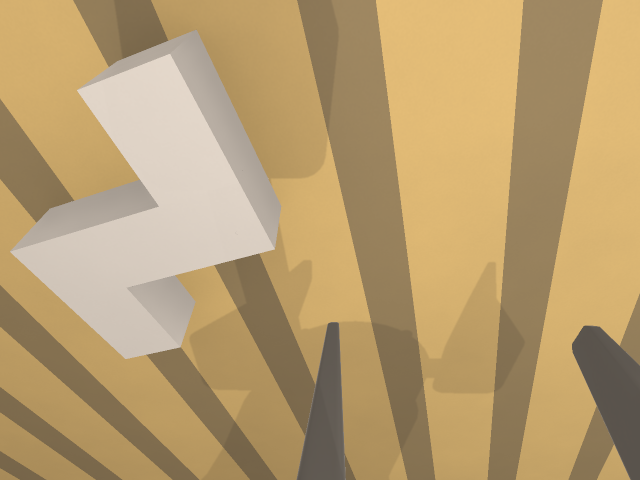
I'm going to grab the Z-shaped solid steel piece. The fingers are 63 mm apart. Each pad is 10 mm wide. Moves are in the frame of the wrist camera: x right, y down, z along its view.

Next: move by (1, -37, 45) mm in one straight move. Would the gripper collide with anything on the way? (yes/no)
yes

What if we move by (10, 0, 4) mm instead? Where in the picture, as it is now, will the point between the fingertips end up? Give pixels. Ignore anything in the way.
(489, 330)

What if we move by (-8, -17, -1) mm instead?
(428, 270)

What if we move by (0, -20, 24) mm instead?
(432, 255)

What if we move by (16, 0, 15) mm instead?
(494, 322)
